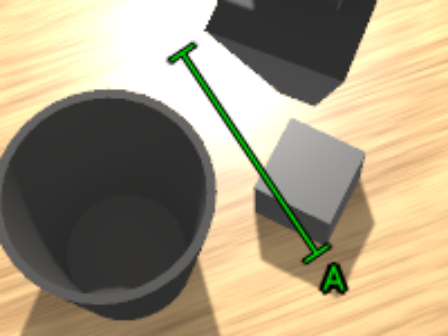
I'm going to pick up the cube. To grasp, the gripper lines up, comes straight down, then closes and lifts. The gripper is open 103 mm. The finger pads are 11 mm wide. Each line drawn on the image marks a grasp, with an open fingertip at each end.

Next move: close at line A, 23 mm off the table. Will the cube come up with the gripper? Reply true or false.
false
